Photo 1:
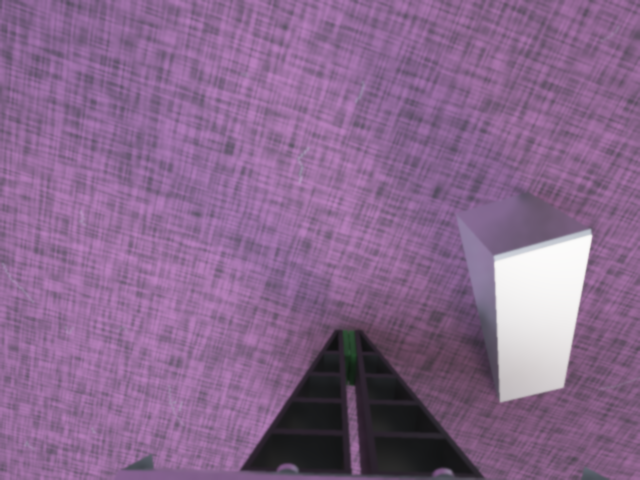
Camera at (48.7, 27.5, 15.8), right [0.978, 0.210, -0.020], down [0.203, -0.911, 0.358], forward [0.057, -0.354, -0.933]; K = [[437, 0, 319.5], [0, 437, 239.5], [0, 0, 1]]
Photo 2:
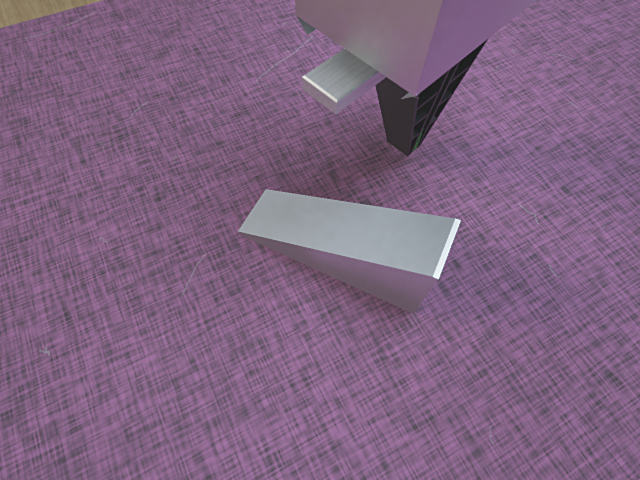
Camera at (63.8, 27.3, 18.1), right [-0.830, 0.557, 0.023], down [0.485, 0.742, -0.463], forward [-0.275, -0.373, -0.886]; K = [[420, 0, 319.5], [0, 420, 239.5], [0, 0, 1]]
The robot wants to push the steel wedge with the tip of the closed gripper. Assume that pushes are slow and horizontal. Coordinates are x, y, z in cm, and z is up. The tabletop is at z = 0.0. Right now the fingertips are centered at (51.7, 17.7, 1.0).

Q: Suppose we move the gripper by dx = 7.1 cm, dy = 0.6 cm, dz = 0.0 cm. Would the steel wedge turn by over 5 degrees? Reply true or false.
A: true

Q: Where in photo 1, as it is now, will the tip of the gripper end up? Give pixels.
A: (523, 365)

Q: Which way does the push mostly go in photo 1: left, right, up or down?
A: right

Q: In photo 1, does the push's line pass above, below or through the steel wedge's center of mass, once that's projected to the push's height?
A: Below it
